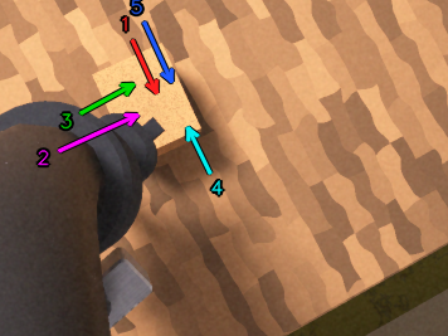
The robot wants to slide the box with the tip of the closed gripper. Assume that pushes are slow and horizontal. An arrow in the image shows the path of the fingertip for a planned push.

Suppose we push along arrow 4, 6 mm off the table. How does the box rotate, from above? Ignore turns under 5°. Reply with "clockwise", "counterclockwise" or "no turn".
counterclockwise
